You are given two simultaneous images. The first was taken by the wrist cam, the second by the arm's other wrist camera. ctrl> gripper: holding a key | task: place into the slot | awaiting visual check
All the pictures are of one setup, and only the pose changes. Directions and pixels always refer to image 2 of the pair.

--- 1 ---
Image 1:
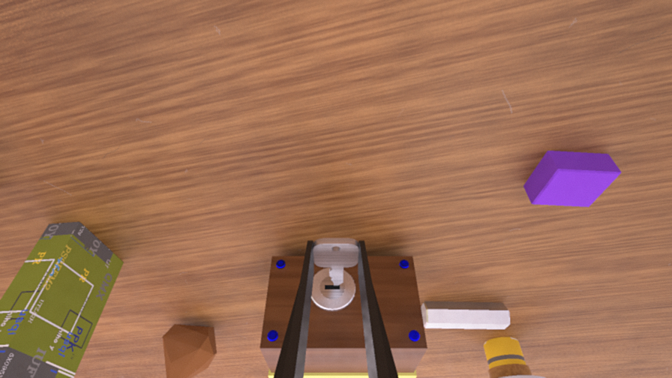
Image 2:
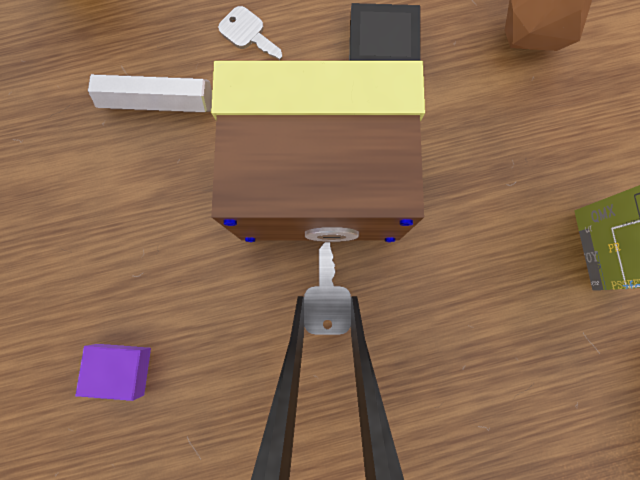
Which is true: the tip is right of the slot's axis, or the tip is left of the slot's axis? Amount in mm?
Left, 1.8 mm

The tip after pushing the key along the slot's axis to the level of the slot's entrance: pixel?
[327, 237]

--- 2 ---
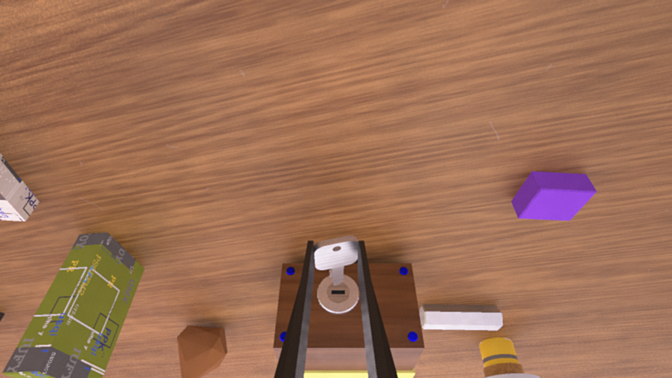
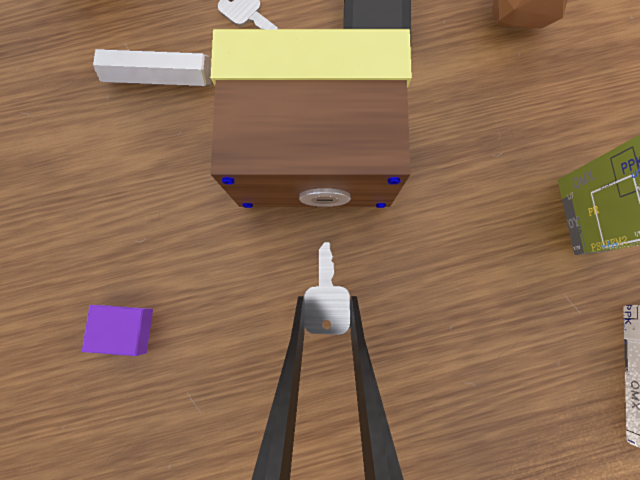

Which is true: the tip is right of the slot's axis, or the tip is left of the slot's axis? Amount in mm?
Right, 1.2 mm

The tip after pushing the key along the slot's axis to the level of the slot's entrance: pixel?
[327, 197]

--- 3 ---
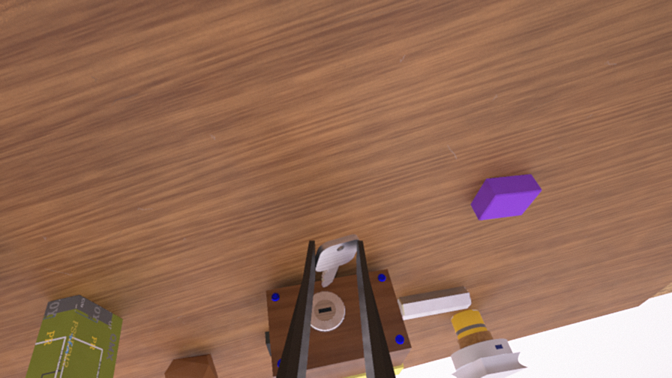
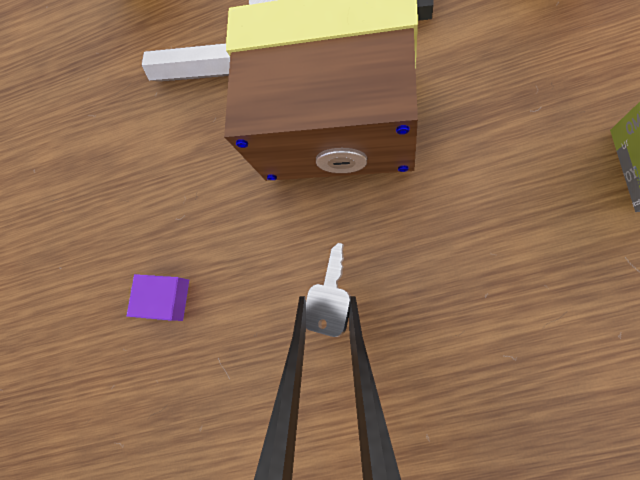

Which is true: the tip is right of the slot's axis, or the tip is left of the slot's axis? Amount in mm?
Left, 0.1 mm

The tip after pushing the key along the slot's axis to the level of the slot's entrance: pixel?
[341, 162]

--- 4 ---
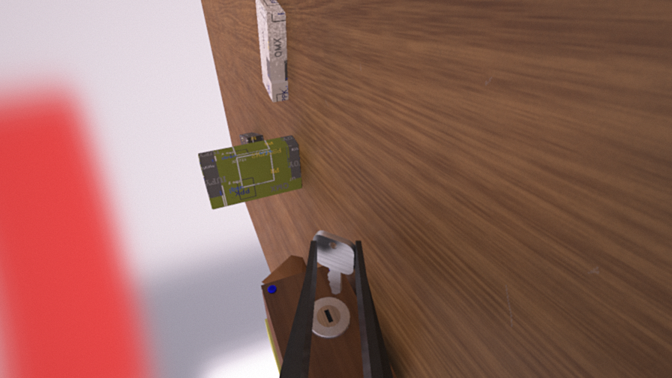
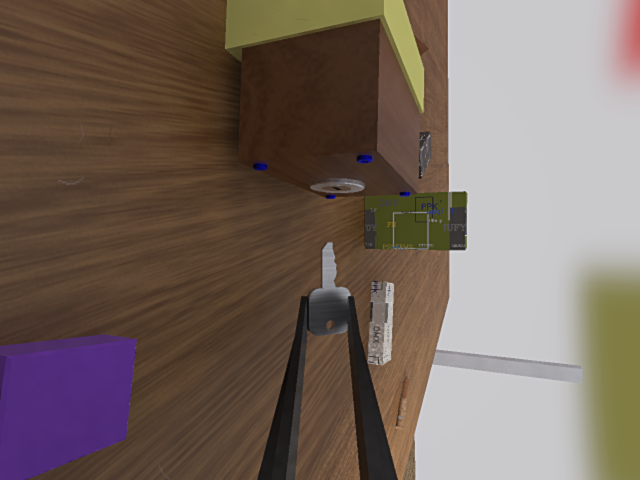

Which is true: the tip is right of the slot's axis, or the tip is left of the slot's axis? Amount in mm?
Left, 2.6 mm

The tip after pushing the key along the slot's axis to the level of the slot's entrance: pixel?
[330, 188]

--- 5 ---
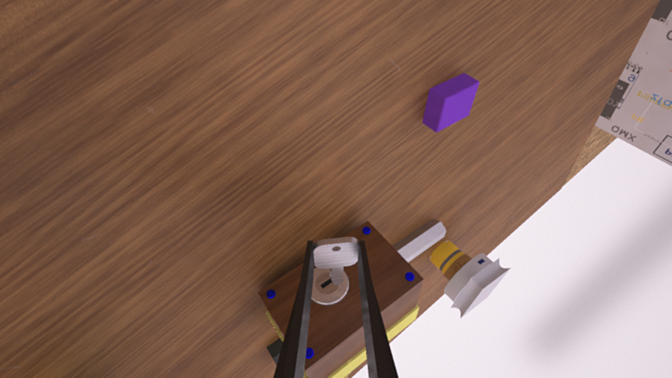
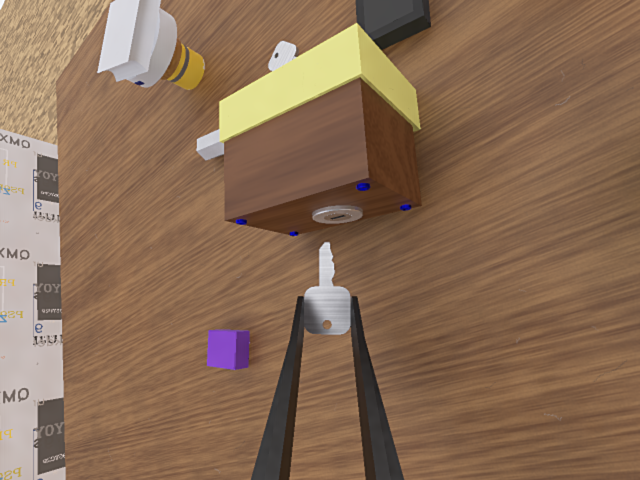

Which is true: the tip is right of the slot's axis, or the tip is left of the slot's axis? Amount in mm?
Left, 5.4 mm

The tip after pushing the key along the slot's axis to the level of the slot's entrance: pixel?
[325, 214]
